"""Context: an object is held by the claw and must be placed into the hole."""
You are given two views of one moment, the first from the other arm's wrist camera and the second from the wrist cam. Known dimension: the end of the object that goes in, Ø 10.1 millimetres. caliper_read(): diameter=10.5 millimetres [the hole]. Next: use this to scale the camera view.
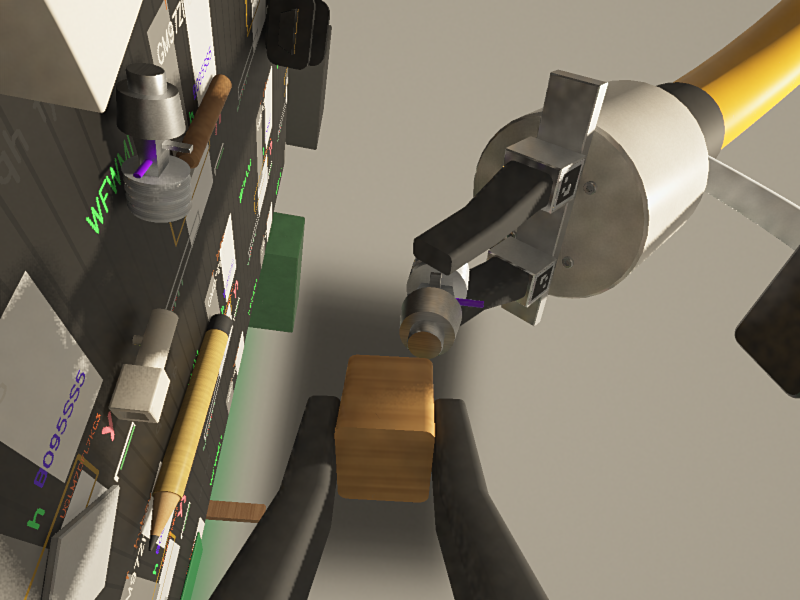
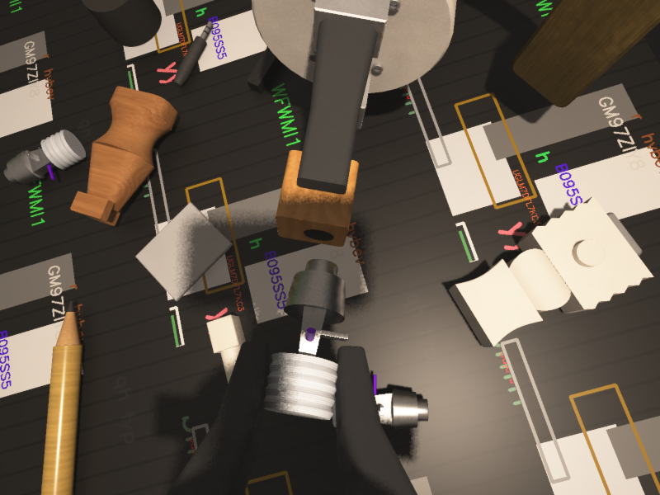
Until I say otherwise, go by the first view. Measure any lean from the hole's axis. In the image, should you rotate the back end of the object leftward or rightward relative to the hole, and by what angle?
Leftward, 8°
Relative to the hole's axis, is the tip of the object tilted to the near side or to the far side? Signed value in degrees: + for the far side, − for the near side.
0
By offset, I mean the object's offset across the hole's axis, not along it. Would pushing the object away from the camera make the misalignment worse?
No
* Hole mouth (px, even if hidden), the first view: (383, 384)
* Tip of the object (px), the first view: (424, 345)
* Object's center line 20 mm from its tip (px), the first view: (432, 307)
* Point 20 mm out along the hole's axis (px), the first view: (388, 337)
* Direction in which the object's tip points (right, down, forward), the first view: [-0.17, 0.54, -0.82]
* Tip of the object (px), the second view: (322, 265)
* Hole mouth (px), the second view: (318, 235)
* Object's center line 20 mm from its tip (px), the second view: (311, 326)
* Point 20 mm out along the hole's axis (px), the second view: (308, 290)
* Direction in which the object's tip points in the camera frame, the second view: [0.15, -0.90, 0.41]
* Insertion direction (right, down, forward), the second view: [0.16, -0.95, 0.28]
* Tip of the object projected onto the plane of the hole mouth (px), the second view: (329, 226)
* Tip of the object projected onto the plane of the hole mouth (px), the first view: (424, 377)
